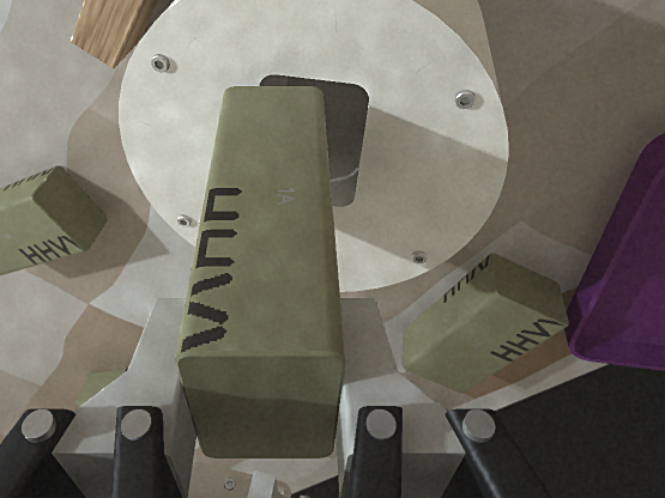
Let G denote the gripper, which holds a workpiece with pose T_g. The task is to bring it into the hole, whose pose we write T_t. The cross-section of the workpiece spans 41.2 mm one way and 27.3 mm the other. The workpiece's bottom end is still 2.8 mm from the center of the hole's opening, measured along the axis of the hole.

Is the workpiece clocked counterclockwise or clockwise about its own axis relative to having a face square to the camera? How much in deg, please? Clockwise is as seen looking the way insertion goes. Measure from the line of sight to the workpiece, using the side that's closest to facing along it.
3° counterclockwise
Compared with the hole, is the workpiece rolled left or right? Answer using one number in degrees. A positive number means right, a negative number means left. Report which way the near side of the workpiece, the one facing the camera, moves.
-2
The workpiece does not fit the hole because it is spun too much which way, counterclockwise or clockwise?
counterclockwise
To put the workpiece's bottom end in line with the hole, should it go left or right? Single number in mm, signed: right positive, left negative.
9.9
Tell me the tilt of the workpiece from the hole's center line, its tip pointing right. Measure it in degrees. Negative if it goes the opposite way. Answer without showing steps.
-10
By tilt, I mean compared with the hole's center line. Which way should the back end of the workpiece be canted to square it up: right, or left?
It should be canted left.
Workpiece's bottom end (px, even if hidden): (274,147)
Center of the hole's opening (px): (309,146)
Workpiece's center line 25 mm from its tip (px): (272,204)
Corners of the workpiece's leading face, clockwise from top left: (224,87), (321,87), (316,197), (235,197)
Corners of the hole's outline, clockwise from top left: (258,72), (371,85), (352,208), (260,195)
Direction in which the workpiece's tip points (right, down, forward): [0.00, -0.68, 0.73]
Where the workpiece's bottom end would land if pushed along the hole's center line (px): (276,141)
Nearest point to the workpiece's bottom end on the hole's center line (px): (308,152)
